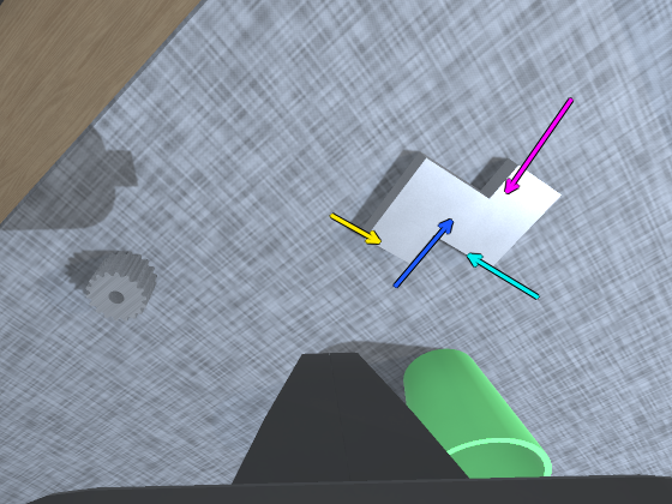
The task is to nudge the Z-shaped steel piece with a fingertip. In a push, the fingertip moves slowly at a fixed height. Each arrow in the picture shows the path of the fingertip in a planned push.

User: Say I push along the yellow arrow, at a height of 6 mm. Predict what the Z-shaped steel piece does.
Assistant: It slides, and turns counterclockwise by about 15° (seen from above).
